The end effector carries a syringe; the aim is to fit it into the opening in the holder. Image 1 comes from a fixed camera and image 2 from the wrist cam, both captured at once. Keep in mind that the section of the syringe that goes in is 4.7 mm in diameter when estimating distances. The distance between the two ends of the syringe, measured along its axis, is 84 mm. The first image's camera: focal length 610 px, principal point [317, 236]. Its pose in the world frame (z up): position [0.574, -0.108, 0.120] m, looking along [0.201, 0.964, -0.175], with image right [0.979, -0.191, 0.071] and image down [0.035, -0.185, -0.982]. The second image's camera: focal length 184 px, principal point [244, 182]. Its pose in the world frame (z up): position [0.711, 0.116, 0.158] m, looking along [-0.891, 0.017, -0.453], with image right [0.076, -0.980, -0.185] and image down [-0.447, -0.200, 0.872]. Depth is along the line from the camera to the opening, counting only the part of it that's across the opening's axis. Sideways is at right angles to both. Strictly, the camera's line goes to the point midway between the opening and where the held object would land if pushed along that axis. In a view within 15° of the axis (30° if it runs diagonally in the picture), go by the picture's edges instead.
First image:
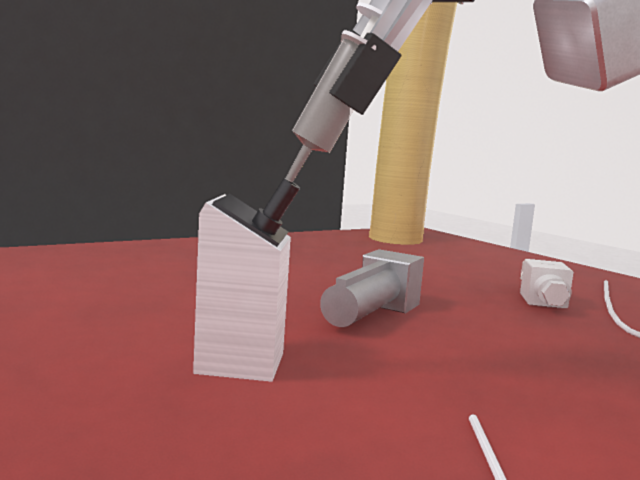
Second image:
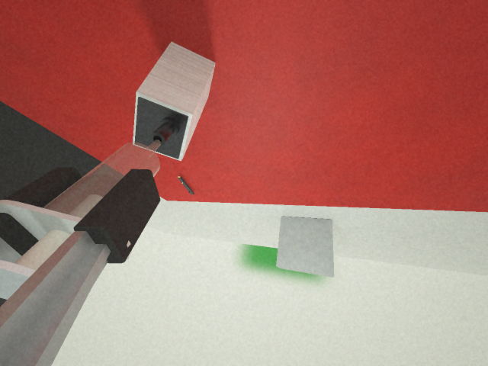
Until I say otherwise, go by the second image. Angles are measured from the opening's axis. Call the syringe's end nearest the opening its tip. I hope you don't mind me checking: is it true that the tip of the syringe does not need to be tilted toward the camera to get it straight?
Yes

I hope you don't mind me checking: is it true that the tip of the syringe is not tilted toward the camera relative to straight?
No
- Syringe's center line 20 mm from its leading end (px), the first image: [310, 143]
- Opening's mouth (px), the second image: [157, 139]
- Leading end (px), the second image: [157, 142]
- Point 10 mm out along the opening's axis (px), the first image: [303, 165]
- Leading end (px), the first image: [288, 180]
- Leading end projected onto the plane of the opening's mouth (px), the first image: [288, 181]
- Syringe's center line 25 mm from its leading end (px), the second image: [136, 164]
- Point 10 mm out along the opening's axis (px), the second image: [150, 146]

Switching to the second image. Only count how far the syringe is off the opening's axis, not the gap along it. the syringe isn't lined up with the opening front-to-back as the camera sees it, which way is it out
back, away from the camera

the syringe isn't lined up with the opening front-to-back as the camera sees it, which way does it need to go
forward, toward the camera
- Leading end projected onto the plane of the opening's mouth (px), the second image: [158, 142]
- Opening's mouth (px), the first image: [291, 182]

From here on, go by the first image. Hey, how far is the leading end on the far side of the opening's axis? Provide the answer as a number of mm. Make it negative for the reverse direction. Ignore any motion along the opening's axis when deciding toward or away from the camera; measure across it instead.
-0.5

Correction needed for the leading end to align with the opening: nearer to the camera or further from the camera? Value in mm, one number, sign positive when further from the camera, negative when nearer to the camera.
0.5
